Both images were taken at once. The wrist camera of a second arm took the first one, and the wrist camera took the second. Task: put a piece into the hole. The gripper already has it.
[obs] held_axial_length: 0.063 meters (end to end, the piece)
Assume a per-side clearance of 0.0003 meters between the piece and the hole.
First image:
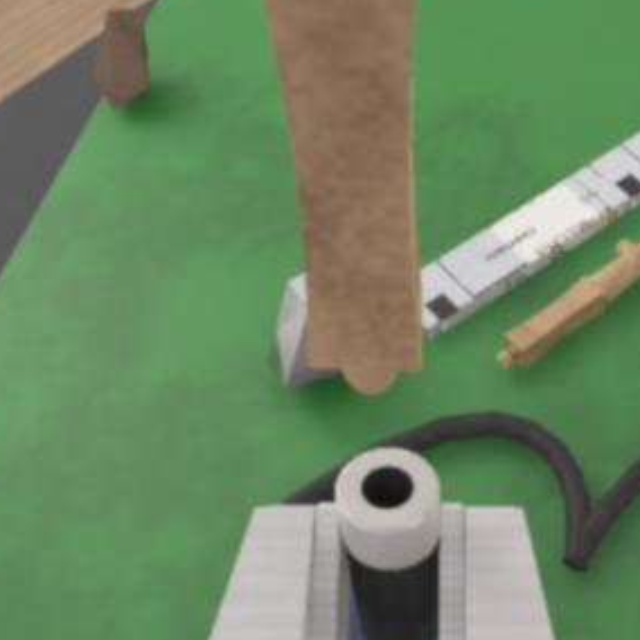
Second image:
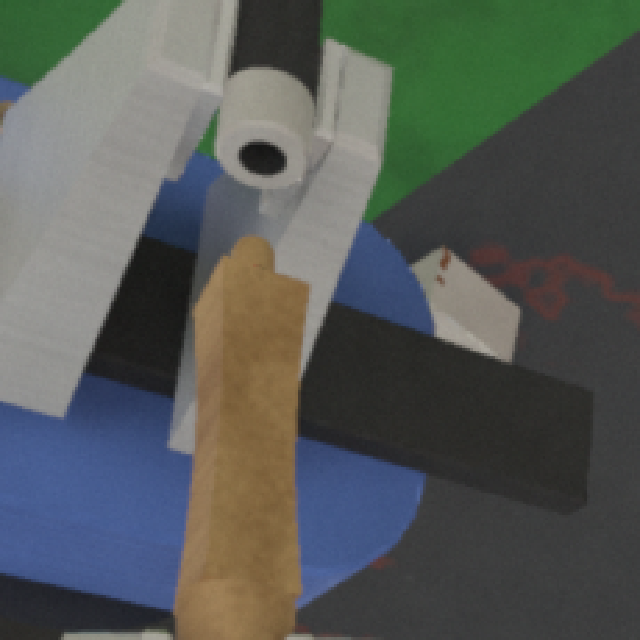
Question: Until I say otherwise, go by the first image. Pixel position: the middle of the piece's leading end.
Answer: (370, 378)
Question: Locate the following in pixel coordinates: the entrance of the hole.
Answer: (387, 487)
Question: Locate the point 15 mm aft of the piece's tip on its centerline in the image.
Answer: (359, 208)
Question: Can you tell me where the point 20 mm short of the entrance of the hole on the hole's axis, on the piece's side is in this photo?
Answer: (368, 310)
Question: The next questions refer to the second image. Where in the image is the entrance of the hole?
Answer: (262, 158)
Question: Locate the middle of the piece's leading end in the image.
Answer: (254, 247)
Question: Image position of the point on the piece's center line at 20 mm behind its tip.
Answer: (243, 458)
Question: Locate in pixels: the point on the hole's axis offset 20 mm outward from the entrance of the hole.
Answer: (243, 355)
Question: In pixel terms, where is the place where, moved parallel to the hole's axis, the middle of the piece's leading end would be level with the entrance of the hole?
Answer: (264, 141)
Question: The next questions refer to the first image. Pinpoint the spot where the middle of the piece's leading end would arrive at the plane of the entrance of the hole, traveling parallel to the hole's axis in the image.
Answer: (380, 467)
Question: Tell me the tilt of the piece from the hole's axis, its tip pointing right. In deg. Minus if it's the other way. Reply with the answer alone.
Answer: -2
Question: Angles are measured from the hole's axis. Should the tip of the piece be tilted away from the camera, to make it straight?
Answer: Yes
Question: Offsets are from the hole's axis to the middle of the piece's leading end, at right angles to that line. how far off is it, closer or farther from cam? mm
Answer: farther, 2 mm
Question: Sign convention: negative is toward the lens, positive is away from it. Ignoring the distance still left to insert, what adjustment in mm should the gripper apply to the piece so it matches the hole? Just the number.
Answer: -2
